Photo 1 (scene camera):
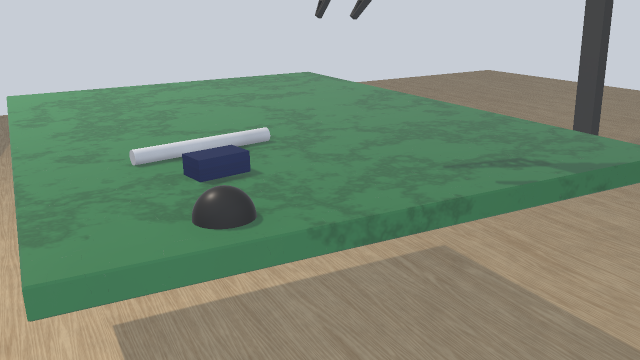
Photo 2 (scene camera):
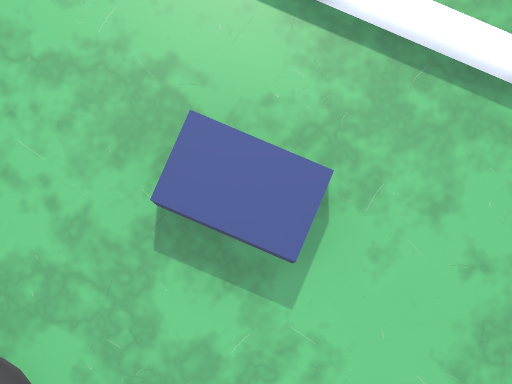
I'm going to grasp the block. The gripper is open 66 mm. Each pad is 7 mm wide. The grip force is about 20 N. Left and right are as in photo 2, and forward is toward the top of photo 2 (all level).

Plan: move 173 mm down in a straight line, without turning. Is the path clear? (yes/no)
yes
